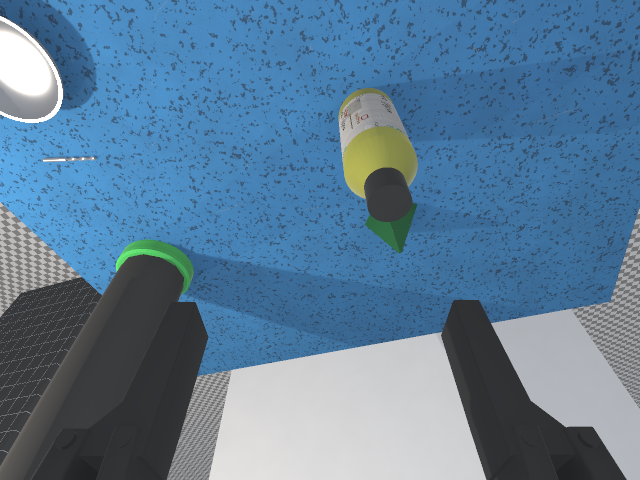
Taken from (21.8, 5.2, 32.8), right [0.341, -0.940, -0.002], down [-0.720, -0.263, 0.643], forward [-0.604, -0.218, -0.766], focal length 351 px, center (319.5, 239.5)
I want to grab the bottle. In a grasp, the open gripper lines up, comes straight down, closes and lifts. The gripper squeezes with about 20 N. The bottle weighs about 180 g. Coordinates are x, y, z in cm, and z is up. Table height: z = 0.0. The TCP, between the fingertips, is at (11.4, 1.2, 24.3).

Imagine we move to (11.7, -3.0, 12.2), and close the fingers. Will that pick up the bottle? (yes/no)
yes

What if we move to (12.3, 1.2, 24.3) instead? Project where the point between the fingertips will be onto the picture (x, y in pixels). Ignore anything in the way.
(332, 304)

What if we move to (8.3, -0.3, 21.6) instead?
(330, 316)

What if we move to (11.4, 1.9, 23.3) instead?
(309, 296)

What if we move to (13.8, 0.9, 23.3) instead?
(354, 262)

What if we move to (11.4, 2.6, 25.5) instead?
(289, 339)

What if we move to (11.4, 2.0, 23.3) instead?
(306, 294)

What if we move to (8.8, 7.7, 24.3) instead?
(148, 324)

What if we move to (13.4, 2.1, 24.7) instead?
(320, 287)
